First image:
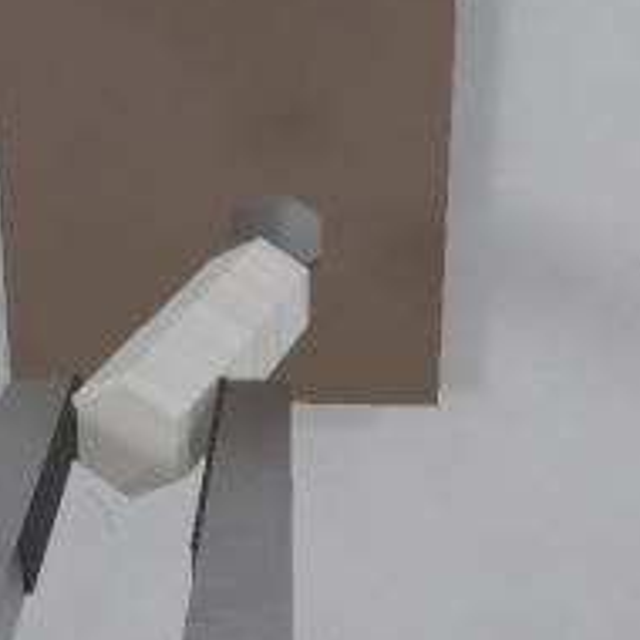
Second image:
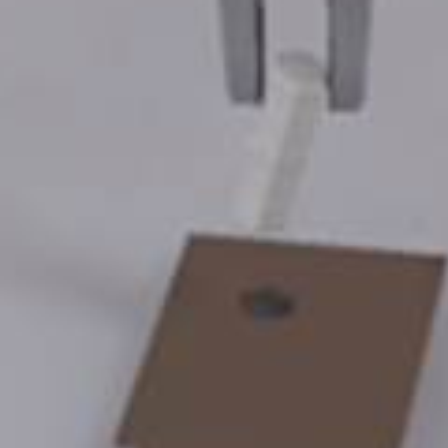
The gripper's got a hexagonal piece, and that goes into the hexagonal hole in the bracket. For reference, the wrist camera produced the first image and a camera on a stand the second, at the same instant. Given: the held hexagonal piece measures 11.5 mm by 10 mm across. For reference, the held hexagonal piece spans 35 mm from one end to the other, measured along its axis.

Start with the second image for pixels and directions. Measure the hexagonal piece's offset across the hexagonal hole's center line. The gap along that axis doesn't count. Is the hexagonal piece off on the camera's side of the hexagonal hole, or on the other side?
the camera's side

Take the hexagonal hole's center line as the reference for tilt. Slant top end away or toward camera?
away

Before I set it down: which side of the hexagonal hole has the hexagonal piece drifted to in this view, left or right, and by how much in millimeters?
Left, 1.0 millimeters

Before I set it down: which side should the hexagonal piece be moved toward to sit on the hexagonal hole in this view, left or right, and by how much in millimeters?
Right, 1.0 millimeters

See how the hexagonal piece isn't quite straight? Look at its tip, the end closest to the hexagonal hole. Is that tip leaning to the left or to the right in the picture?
Left

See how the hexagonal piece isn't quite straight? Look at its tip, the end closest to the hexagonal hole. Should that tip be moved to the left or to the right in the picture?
Right

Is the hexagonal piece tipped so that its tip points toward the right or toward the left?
Its tip points toward the left.
